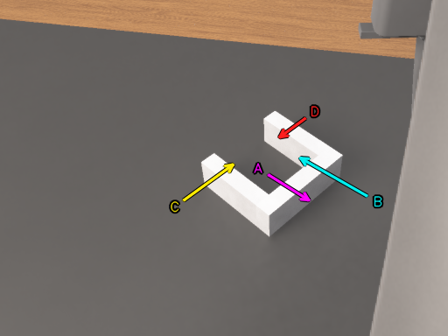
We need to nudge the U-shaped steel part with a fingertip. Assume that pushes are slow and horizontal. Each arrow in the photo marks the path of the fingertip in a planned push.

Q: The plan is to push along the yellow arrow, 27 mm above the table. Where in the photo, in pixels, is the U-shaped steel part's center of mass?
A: [279, 175]

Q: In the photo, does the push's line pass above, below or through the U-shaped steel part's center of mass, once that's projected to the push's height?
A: Above it

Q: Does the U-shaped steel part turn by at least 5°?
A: Yes.
